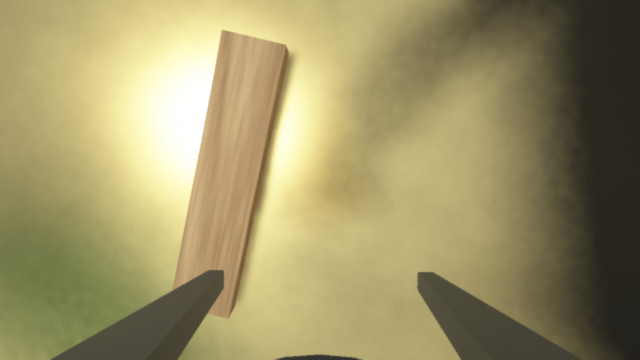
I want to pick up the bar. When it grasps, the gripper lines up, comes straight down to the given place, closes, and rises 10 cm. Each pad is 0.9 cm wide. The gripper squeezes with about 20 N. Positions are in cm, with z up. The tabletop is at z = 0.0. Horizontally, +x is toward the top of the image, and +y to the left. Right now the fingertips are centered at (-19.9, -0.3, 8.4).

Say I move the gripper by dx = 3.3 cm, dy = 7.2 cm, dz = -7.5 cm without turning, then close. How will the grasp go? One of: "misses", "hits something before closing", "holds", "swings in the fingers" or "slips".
holds

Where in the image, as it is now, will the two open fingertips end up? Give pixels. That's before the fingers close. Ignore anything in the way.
(149, 185) and (278, 186)
